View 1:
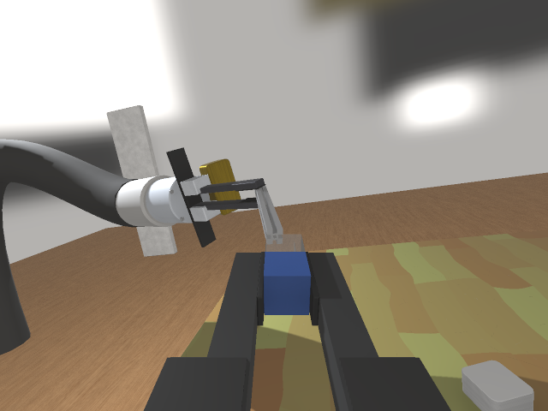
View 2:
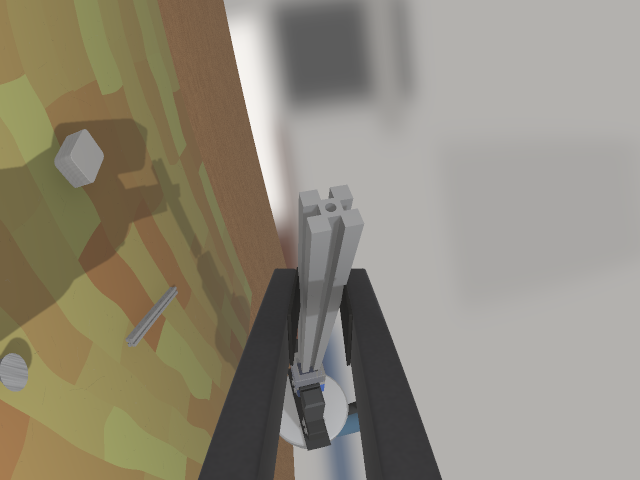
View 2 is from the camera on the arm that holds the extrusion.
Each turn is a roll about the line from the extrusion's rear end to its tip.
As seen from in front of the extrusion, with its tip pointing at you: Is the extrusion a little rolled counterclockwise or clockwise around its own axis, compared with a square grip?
clockwise
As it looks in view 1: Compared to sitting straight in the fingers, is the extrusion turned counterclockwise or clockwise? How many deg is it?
15° clockwise
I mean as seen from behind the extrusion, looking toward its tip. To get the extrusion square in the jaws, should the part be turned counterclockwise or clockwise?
clockwise
